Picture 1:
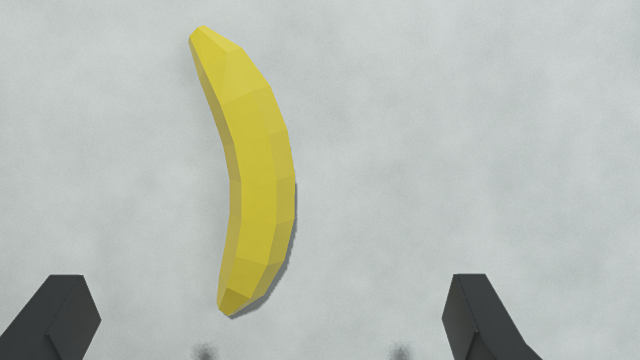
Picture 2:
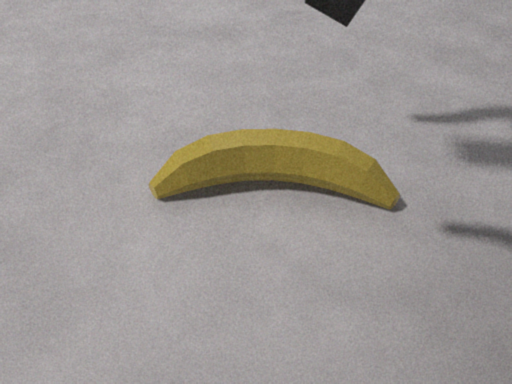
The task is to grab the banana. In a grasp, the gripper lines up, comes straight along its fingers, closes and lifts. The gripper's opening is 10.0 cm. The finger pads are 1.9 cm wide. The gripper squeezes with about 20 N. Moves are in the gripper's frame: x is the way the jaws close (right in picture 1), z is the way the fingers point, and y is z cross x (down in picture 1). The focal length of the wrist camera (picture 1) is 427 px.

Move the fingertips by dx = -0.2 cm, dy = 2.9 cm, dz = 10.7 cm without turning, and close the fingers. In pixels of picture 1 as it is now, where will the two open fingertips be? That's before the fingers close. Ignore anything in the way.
(190, 176) and (379, 176)

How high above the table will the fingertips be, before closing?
1.2 cm

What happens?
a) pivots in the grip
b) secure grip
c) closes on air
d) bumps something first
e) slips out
b

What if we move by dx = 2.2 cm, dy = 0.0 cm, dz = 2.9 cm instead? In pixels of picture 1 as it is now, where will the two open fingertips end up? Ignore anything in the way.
(196, 231) and (488, 231)

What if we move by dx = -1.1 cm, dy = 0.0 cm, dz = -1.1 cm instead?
(31, 332) and (417, 330)

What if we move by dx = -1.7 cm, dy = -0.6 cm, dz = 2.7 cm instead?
(68, 219) and (377, 220)

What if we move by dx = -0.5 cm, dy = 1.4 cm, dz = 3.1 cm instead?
(126, 258) and (403, 257)
